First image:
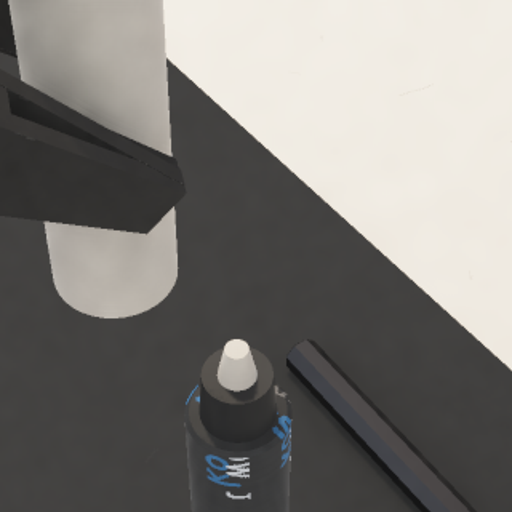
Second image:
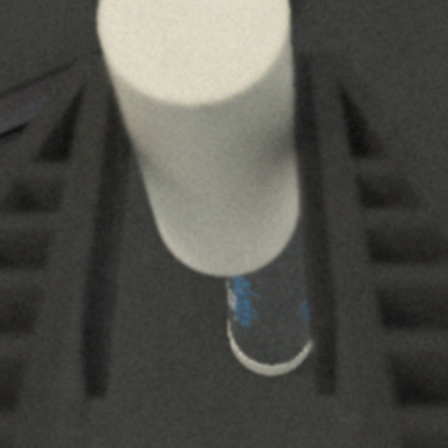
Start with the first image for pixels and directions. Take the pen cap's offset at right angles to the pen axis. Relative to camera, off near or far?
Far
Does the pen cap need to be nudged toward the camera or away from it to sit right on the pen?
Toward it
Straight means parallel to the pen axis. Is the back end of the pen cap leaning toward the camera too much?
No
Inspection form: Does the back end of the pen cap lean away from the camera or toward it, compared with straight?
The back end leans 2° away from the camera.
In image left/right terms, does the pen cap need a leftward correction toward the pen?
No
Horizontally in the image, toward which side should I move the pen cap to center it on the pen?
The right.
